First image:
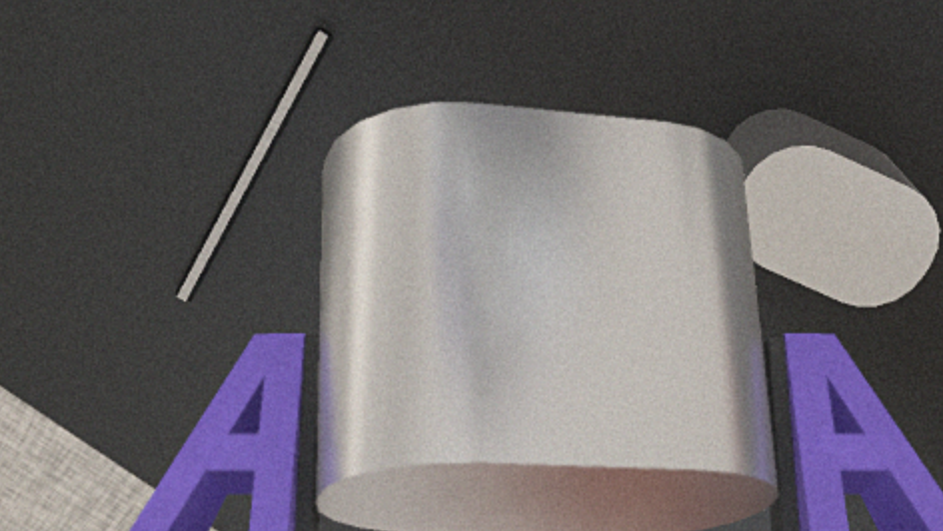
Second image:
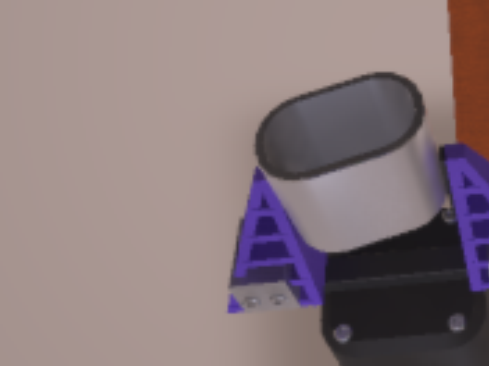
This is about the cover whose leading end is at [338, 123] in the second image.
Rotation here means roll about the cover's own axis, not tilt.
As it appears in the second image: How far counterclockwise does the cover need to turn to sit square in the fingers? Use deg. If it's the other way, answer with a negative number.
-13

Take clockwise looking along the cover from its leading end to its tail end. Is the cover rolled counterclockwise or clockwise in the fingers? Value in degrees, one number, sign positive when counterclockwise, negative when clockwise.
+13

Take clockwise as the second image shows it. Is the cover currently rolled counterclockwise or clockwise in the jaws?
Counterclockwise
